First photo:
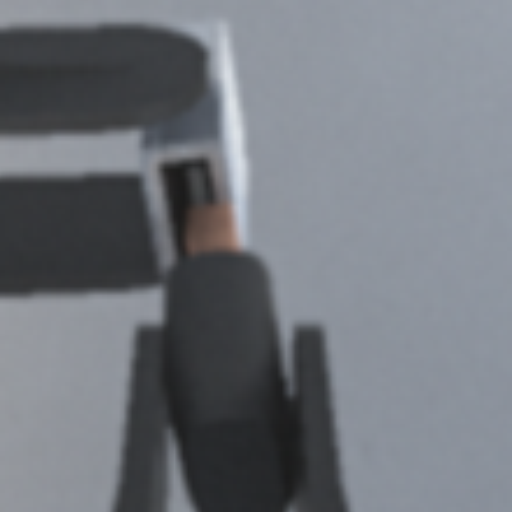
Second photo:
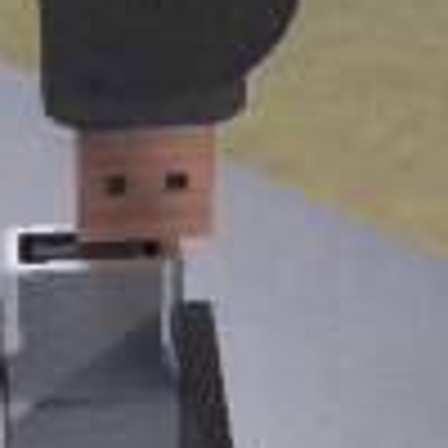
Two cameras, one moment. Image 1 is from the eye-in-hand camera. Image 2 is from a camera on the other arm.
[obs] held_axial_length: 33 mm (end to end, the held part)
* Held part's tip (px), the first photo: (219, 255)
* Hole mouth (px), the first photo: (193, 214)
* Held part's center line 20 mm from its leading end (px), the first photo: (228, 379)
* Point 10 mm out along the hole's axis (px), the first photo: (191, 271)
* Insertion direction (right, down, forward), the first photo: [0.02, -0.45, 0.89]
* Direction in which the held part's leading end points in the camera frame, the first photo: [-0.02, -0.44, 0.90]
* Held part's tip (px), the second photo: (142, 229)
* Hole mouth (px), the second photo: (89, 245)
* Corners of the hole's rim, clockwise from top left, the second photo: (16, 234), (156, 227), (164, 257), (18, 265)
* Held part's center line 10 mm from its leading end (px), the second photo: (142, 127)
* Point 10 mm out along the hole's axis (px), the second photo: (89, 144)
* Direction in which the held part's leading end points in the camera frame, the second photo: [0.01, 0.93, 0.36]
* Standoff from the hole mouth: 0.3 mm
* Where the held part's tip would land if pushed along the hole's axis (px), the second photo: (142, 231)
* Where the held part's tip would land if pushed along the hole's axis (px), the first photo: (219, 254)
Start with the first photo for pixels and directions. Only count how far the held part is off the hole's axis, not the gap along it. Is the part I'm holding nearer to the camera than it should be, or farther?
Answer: It's farther than it should be.
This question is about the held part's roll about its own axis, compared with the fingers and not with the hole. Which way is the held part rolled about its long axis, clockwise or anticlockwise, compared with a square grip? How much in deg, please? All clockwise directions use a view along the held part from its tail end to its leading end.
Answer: Anticlockwise, 8°
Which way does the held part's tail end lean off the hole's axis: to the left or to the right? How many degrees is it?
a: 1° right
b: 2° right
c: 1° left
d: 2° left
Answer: b
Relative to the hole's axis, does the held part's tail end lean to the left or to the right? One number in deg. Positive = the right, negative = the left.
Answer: 2
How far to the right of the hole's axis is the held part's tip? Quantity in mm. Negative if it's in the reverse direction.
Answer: 2.7
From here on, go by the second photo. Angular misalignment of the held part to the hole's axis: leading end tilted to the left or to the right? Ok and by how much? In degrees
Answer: 0°
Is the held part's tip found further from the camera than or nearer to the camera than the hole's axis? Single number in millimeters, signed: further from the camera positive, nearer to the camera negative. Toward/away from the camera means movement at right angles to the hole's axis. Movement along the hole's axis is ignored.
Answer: 2.4
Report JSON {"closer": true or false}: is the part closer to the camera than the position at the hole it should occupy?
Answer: {"closer": false}
